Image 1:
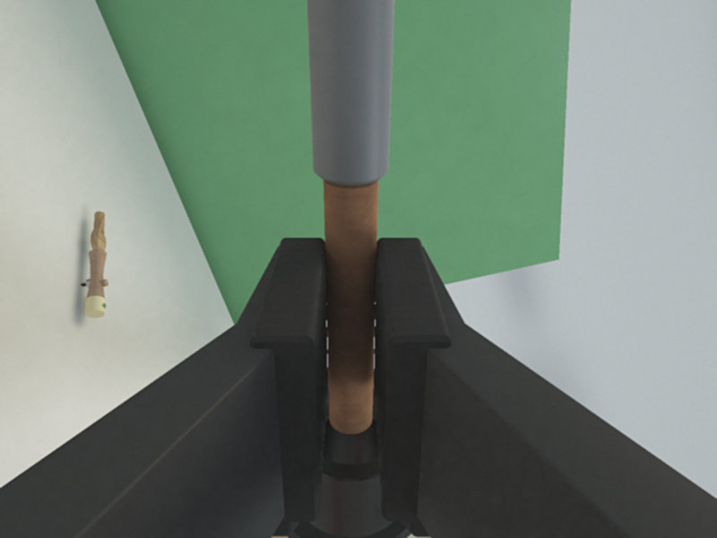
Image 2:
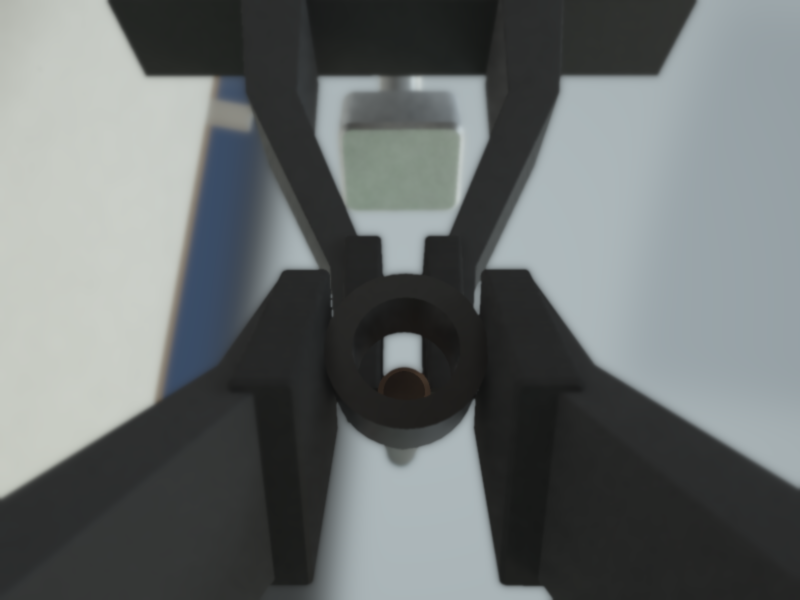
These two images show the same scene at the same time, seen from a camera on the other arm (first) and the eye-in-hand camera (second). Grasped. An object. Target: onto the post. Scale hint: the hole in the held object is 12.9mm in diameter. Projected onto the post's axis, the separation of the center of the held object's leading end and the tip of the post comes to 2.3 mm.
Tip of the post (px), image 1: (350, 421)
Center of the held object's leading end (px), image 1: (351, 437)
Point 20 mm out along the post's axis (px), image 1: (350, 496)
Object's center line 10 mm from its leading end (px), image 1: (351, 481)
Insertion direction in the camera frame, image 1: [0.01, -0.86, -0.51]
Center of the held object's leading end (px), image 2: (404, 377)
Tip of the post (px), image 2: (404, 391)
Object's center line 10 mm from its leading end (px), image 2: (405, 354)
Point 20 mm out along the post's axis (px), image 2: (405, 364)
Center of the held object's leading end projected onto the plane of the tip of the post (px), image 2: (404, 379)
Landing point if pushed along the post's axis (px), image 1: (351, 428)

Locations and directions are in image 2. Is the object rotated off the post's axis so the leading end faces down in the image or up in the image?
Down

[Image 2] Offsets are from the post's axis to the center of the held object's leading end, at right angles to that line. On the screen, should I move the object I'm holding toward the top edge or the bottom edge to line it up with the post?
bottom

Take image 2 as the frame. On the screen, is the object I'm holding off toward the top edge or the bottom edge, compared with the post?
top

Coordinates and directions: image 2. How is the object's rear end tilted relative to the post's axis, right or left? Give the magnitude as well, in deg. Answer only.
0.4 deg right

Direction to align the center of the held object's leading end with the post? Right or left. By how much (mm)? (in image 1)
0.0 mm
